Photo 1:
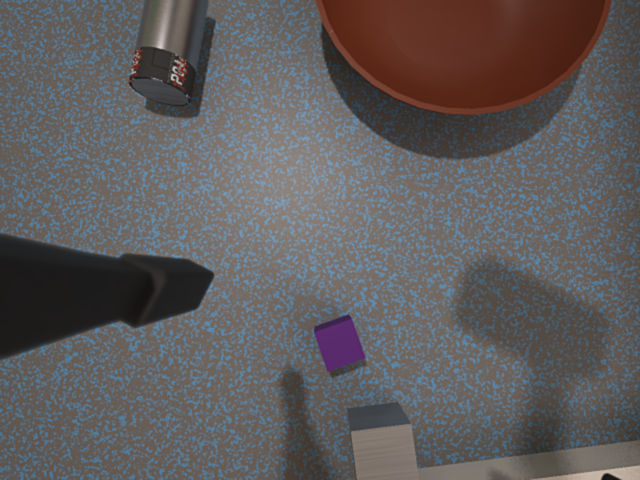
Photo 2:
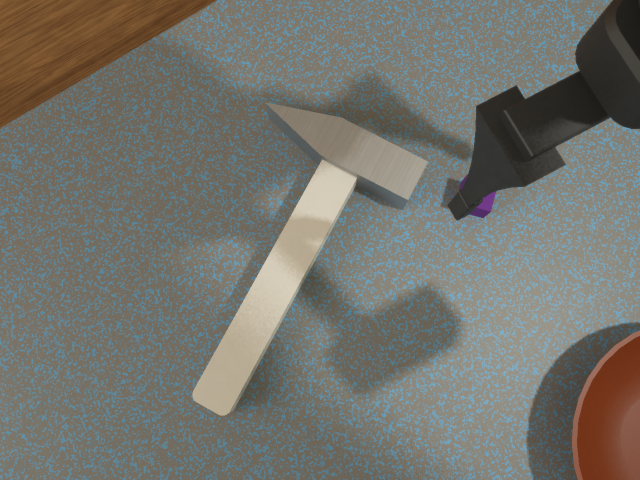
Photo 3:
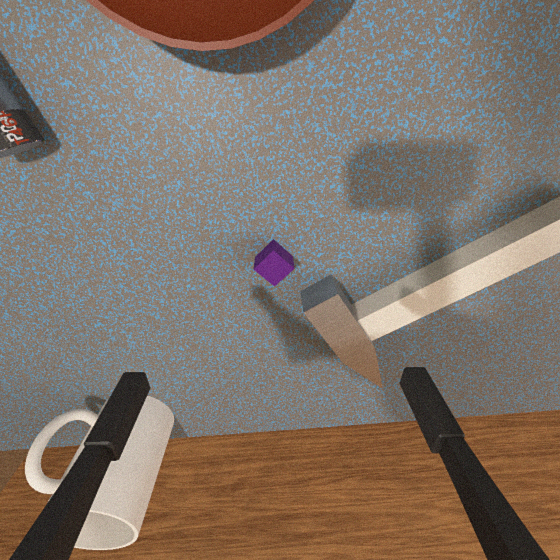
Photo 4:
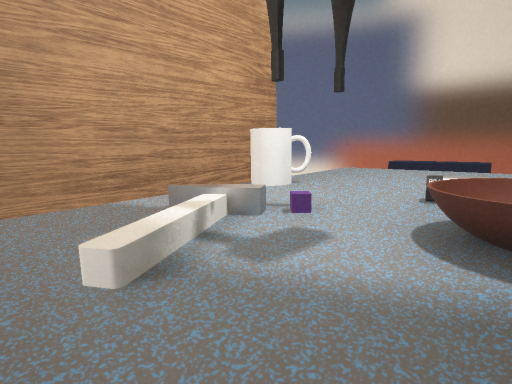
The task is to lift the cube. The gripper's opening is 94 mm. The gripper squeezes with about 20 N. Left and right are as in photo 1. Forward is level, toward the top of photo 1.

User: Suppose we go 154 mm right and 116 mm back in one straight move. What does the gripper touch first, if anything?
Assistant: Nothing
